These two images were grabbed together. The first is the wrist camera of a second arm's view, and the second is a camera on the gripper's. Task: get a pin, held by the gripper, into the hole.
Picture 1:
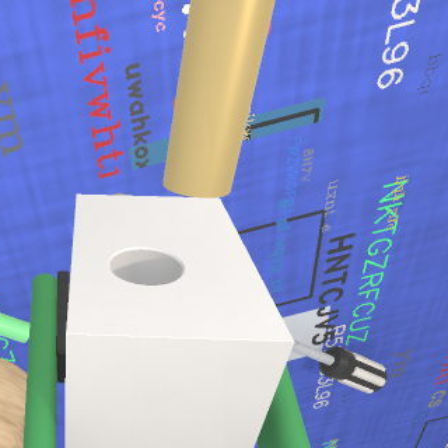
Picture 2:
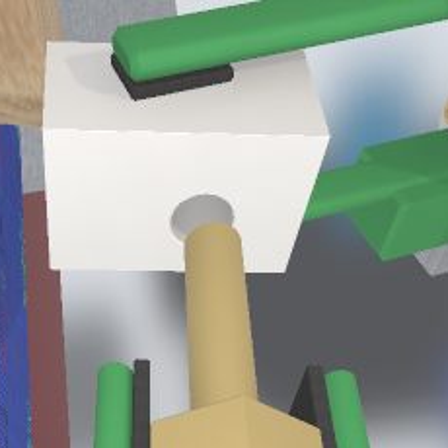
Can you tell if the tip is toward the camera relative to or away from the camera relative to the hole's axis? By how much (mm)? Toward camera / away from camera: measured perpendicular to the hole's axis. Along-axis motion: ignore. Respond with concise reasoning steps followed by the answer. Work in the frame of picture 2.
Picture 2: tip at x=212, y=245, hole at x=201, y=222
Picture 1: tip at x=196, y=186, hole at x=146, y=265
Let g be the gap along the axis, d the offset away from picture 2's camera, and s the offset to the right in picture 2
s ≈ 1.1 mm
In picture 2 it looks 3.3 mm out along the axis: 0.64 g + 0.77 d - 0.01 s = 3.3
In picture 1 it looks 9.8 mm out along the axis: 0.87 g - 0.19 d - 0.45 s = 9.8
Solving: g = 10.8 mm, d = -4.7 mm
Answer: toward, 4.7 mm

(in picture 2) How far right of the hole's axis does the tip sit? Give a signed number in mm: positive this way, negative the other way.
+1.1

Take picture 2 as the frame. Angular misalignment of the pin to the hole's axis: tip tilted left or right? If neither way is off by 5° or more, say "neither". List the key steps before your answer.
Tip at x=212, y=245
30 mm back along its center line: x=224, y=418
If it were straight, that would be at x=237, y=422
The difference has a component of 11.6 px left
At about 8.72 px/mm, that's 11.6 / 8.72 = 1.3 mm
Its back end leans asin(1.3 / 30) = 2° that way, so its tip points right
Answer: neither

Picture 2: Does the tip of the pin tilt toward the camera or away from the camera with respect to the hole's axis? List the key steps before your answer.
Tip at x=212, y=245
30 mm back along its center line: x=224, y=418
If it were straight, that would be at x=237, y=422
The difference has a component of 5.6 px toward the camera
At about 4.79 px/mm, that's 5.6 / 4.79 = 1.2 mm
Its back end leans asin(1.2 / 30) = 2° that way, so its tip points away from the camera
Answer: away
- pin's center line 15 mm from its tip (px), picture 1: x=224, y=39
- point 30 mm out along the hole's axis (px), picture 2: x=222, y=376
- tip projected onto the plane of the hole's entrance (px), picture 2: x=205, y=195
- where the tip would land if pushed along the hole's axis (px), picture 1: x=182, y=265
